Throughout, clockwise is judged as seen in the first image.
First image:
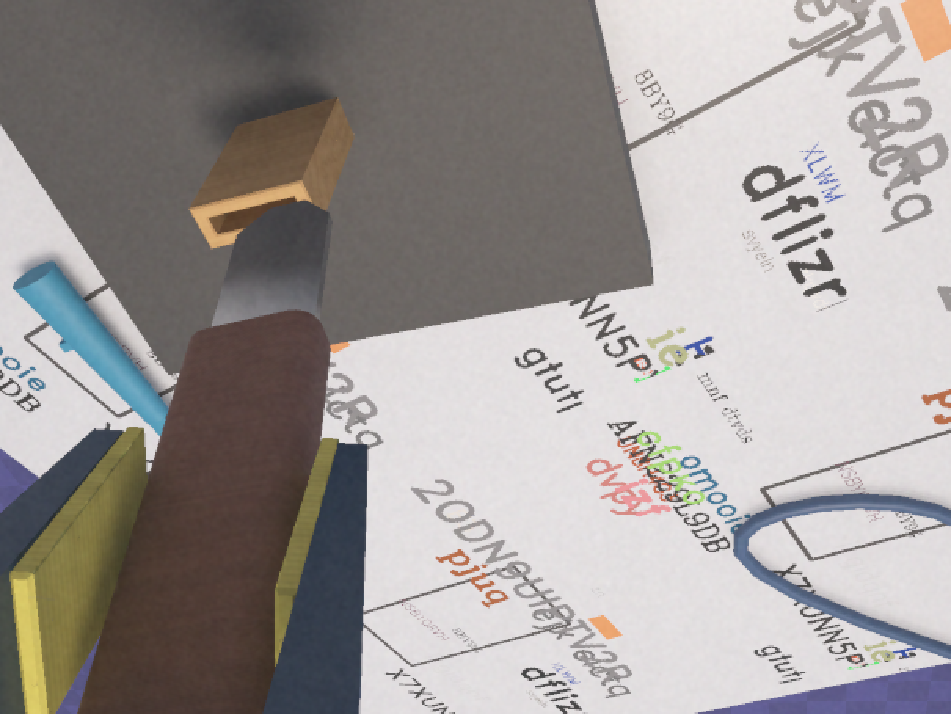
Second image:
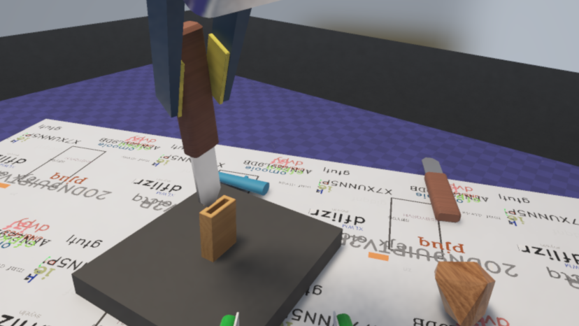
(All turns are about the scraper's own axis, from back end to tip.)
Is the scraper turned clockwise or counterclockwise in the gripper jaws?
Counterclockwise
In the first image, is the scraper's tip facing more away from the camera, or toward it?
Away
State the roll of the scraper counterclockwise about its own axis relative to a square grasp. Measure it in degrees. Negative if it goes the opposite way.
17
